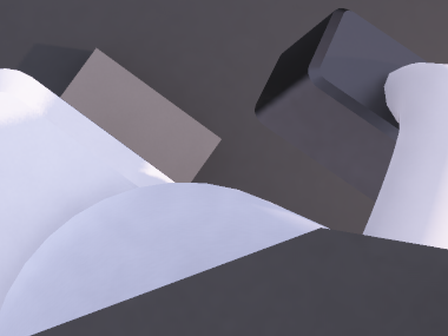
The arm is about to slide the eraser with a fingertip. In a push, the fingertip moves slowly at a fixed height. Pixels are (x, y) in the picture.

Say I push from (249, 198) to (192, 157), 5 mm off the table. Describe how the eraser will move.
It slides along with almost no turn.

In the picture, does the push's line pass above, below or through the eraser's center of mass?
Through it

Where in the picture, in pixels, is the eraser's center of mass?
(138, 118)
